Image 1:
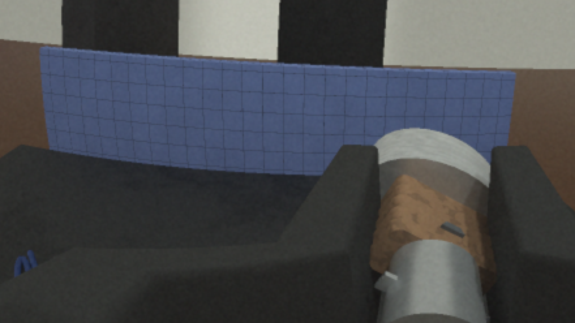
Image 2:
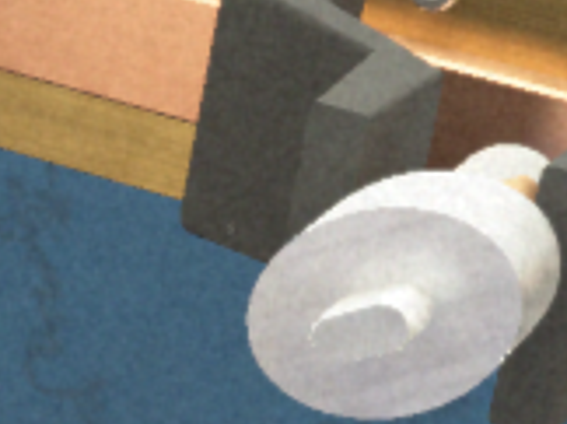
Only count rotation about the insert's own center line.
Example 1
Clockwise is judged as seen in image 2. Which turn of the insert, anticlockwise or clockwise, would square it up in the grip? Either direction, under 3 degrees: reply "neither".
Clockwise
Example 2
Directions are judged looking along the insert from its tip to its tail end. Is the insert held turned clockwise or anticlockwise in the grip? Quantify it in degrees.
Anticlockwise, 32 degrees
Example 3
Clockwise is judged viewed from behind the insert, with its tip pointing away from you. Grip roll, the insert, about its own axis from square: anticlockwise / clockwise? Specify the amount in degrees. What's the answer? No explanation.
Clockwise, 32 degrees
